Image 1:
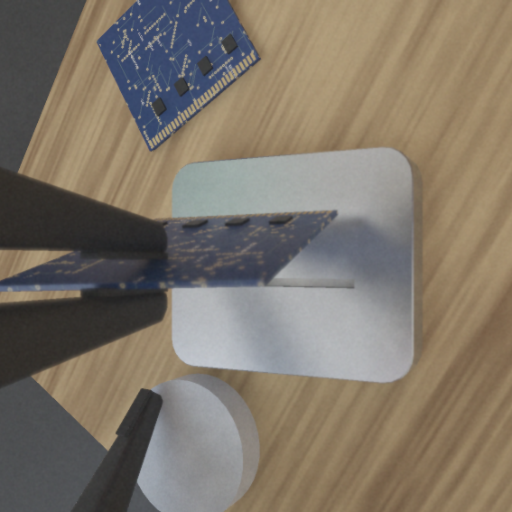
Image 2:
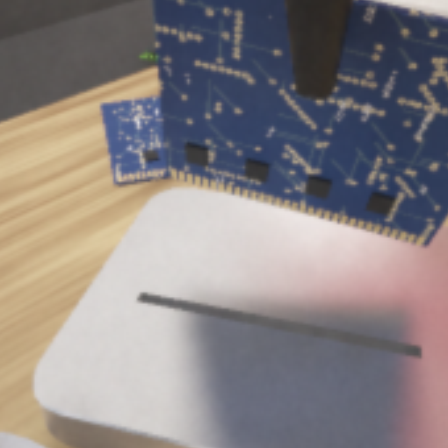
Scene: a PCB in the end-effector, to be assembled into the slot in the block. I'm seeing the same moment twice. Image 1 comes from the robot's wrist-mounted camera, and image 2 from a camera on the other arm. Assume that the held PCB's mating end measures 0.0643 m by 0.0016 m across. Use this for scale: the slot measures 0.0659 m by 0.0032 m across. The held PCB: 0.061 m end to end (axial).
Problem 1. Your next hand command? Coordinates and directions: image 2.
Tilt the PCB's rear end 6° left and 21° away from the camera, pivoting on its leading end. Move the PCB 4.3 mm left and 22.3 mm towards the camera. Then guide it straight in.

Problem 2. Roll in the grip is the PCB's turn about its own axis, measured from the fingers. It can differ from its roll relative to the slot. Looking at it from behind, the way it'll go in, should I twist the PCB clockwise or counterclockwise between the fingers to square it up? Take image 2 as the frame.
clockwise

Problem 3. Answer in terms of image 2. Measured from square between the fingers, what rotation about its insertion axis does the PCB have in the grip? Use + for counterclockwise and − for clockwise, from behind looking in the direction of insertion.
2°

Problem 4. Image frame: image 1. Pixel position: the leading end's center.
(244, 216)

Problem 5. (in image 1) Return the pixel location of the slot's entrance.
(271, 282)

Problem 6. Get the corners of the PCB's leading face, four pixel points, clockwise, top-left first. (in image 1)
(159, 218), (334, 209), (334, 214), (161, 222)

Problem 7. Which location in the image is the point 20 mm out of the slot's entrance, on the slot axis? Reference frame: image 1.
(236, 285)

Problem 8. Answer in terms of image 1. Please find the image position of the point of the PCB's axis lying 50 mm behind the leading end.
(152, 267)

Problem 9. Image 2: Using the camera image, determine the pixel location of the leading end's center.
(294, 209)

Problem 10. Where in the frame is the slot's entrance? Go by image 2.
(272, 322)

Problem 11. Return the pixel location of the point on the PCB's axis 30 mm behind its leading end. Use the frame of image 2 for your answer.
(314, 129)

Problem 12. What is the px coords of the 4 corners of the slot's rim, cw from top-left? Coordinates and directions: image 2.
(140, 291), (422, 346), (421, 358), (135, 301)

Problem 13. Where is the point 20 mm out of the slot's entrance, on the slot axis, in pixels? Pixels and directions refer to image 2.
(273, 256)

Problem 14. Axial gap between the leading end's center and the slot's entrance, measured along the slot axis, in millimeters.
15.8 mm

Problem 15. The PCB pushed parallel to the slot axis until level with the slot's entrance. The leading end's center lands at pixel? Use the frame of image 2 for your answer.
(292, 258)

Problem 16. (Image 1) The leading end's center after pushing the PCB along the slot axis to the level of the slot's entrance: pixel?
(271, 220)
